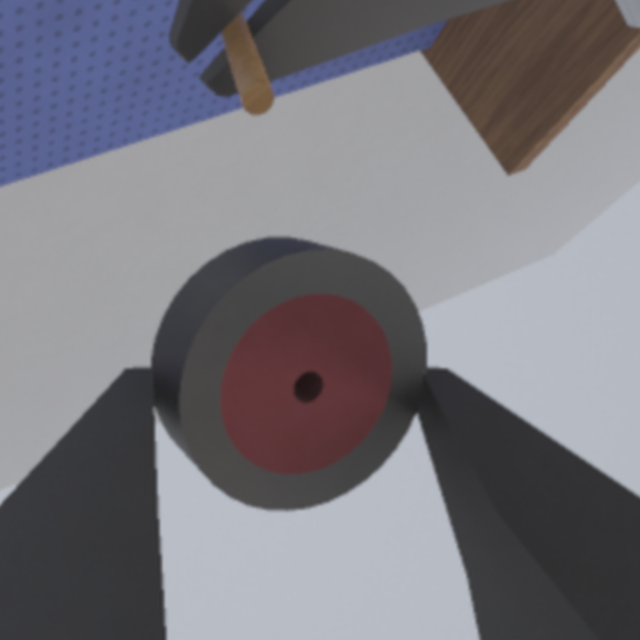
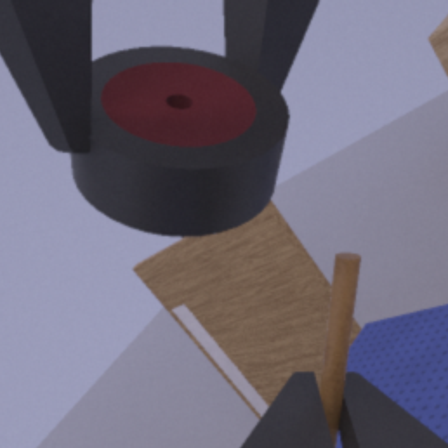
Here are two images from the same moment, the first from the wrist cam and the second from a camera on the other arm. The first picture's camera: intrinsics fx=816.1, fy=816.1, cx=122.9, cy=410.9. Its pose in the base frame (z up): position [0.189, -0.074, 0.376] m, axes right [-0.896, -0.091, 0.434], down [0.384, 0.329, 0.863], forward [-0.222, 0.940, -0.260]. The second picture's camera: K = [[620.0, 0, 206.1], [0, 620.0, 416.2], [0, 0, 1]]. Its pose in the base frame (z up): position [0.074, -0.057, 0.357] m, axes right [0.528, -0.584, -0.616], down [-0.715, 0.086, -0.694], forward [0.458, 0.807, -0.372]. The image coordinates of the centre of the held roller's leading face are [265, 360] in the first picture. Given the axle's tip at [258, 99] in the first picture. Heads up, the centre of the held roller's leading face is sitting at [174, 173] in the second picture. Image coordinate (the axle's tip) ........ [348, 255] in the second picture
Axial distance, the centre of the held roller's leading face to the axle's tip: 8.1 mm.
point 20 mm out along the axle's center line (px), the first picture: [286, 181]
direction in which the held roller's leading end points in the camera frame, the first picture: [-0.27, -0.33, 0.90]
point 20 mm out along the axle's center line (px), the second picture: [367, 97]
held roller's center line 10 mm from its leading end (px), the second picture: [178, 114]
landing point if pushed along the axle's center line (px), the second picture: [175, 224]
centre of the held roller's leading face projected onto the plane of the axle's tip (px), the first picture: [257, 324]

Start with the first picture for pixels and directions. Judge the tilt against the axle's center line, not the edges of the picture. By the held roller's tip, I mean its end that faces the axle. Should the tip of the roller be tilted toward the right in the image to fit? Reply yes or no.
yes

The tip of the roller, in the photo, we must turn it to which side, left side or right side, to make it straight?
right

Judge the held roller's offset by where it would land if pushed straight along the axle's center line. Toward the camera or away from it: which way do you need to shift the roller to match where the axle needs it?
Toward

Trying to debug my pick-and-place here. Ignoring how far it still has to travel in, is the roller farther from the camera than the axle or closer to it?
Farther

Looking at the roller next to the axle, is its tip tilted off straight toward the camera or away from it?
Its tip is tilted off away from the camera.

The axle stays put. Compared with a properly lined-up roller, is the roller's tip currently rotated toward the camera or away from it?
The tip is rotated 16° away from the camera.
